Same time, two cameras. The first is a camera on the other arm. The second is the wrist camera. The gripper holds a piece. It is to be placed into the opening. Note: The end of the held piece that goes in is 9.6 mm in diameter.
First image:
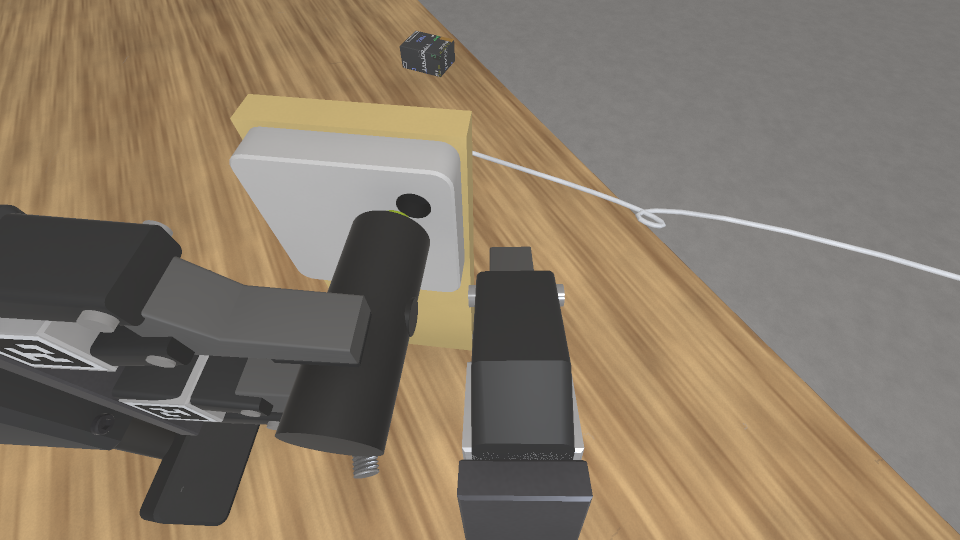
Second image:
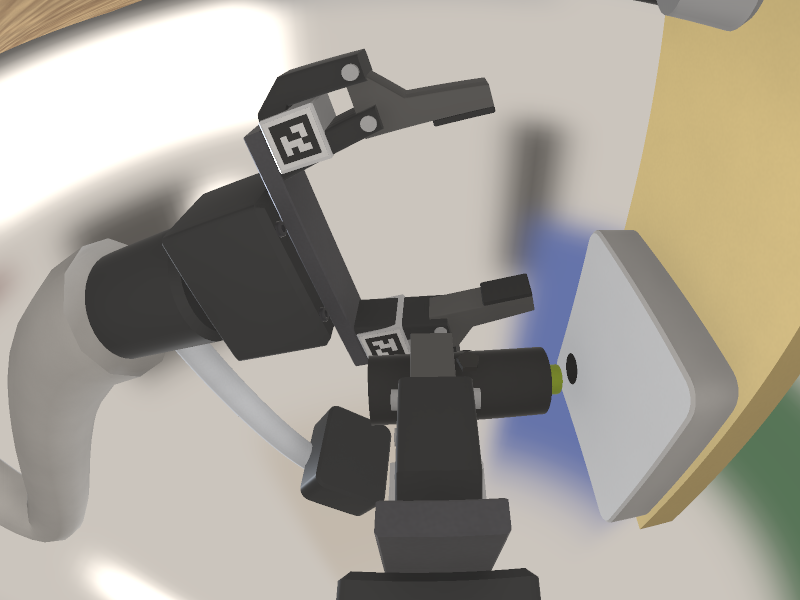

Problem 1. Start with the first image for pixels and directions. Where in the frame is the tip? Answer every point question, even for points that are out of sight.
(395, 221)

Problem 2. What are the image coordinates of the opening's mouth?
(413, 206)

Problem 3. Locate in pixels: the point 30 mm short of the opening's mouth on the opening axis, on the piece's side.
(388, 295)

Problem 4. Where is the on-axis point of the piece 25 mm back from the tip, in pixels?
(373, 298)

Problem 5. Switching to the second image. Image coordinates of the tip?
(557, 379)

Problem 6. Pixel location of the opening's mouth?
(571, 368)

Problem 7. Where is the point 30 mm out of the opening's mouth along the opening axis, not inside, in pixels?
(482, 376)

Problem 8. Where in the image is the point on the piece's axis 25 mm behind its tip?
(481, 384)

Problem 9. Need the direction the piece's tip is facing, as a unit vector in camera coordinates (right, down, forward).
[1.00, -0.04, 0.00]

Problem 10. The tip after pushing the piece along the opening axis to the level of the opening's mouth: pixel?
(574, 377)

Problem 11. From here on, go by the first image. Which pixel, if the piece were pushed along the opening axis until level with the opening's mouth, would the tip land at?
(400, 205)

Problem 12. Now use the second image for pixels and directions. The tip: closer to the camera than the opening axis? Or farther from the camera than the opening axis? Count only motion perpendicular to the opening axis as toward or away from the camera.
closer

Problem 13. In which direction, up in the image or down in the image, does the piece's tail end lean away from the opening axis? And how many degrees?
0.6 deg up

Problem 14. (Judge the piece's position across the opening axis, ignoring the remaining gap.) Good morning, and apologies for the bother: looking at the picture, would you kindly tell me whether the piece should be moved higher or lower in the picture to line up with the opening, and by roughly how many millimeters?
Higher, by 2.9 mm
